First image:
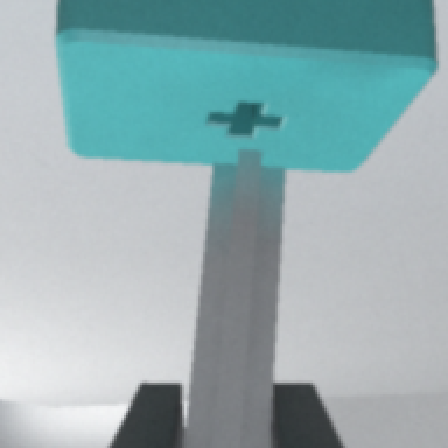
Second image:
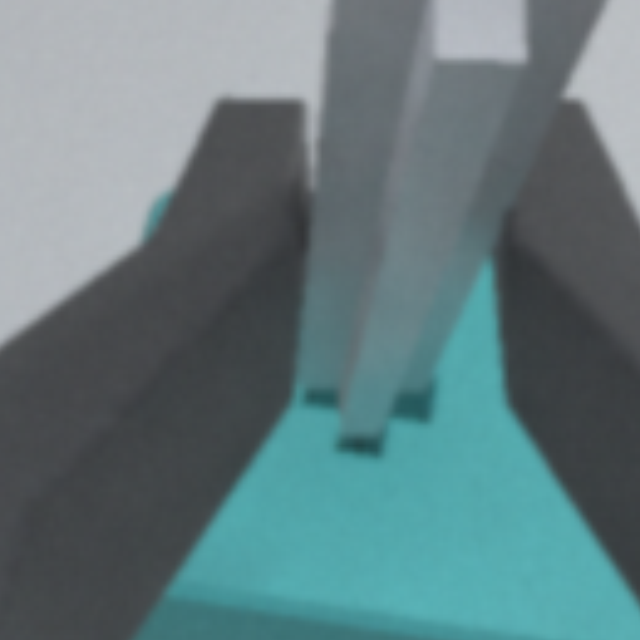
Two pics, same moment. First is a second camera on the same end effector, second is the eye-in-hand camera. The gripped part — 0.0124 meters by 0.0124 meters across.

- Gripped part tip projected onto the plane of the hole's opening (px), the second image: (363, 412)
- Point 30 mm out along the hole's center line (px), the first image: (247, 284)
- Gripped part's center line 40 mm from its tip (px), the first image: (231, 391)
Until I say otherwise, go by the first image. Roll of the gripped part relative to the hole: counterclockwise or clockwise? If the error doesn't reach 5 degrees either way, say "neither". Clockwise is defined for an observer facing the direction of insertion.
Counterclockwise
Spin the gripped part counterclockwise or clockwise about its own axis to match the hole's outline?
Clockwise
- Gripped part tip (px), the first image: (249, 171)
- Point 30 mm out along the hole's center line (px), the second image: (361, 250)
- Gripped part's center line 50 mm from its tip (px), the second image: (402, 215)
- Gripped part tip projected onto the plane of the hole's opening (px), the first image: (248, 115)
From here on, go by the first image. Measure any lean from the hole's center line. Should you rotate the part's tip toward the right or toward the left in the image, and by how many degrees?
Toward the left, 4°
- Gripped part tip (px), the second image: (360, 368)
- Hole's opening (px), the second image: (367, 390)
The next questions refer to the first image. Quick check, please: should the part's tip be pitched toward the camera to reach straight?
Yes
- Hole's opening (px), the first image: (245, 121)
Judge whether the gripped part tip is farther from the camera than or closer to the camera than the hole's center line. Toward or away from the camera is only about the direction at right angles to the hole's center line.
Closer
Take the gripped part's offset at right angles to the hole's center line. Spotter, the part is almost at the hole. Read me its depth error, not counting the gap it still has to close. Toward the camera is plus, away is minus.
+2 mm
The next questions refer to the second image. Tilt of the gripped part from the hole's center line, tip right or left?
Left
